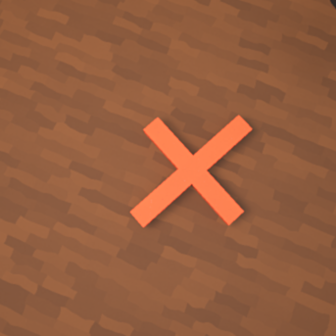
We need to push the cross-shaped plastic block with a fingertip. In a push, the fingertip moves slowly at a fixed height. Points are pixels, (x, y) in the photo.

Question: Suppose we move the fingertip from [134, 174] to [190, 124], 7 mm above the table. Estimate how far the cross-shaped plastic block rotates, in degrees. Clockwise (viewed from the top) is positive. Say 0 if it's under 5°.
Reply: 32
